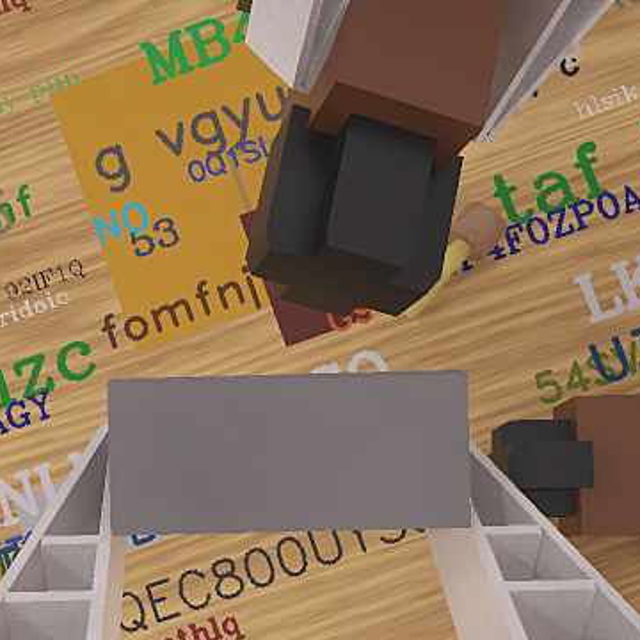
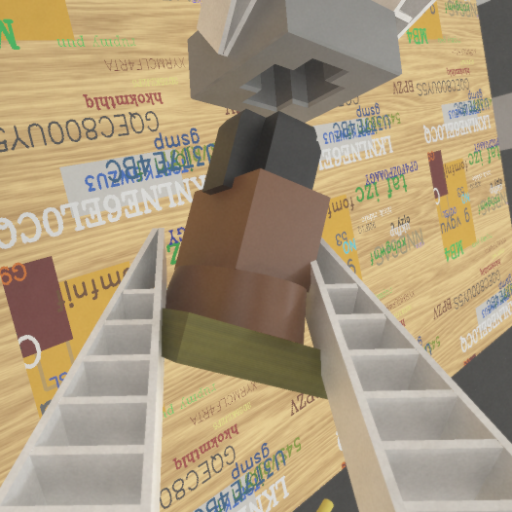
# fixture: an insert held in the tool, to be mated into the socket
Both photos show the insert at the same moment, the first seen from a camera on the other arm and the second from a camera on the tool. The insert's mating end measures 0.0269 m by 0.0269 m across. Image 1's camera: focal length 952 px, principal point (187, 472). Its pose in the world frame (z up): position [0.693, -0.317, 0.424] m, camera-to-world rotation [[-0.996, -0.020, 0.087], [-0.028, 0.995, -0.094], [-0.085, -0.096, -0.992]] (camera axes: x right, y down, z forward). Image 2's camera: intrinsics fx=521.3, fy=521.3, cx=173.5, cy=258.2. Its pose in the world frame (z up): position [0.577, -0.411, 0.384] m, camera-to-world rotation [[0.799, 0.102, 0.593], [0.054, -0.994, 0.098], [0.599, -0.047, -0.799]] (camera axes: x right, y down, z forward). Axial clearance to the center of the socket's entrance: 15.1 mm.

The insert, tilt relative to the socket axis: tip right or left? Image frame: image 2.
Right
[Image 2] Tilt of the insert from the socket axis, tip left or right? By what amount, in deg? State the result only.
17° right
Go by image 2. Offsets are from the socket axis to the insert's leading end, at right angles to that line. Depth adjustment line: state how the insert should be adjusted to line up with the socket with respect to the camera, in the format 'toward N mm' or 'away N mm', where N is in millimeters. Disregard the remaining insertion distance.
away 6 mm
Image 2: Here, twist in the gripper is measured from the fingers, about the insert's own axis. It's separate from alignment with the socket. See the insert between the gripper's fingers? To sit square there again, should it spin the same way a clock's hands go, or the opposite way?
It should spin the opposite way to a clock's hands, by 25°.
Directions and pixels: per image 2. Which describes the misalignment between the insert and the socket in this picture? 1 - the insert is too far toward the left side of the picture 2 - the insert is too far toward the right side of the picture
1
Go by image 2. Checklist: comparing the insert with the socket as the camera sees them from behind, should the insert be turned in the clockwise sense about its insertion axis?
Yes
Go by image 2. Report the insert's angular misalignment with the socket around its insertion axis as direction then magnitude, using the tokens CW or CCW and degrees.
CCW 10
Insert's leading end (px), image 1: (336, 284)
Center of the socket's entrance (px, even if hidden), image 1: (275, 386)
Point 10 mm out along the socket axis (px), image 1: (274, 319)
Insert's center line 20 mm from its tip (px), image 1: (361, 163)
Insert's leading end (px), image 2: (272, 130)
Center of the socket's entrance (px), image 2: (292, 87)
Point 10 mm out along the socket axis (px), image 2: (295, 119)
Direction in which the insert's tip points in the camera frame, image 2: [0.26, -0.96, 0.13]
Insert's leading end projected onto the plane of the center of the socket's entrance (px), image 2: (268, 81)
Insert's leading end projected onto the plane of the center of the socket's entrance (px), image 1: (338, 385)
